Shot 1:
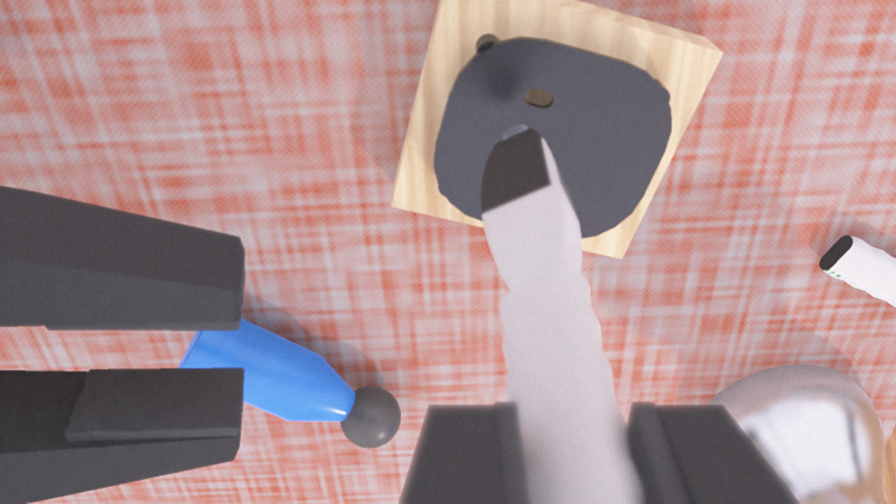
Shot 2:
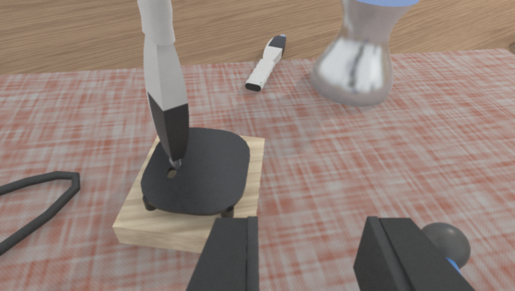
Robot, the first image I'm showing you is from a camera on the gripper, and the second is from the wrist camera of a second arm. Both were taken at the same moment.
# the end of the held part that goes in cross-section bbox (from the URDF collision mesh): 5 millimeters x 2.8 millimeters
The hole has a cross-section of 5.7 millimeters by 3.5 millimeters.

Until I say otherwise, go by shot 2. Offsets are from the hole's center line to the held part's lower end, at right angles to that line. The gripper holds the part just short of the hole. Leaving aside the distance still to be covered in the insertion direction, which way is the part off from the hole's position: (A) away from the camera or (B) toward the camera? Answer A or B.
B

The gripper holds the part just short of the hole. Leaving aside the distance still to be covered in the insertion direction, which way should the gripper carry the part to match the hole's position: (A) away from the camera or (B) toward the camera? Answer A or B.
A

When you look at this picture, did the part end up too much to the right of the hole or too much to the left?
right

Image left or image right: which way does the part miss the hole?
Image right

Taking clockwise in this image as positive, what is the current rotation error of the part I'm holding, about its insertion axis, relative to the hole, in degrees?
-42°
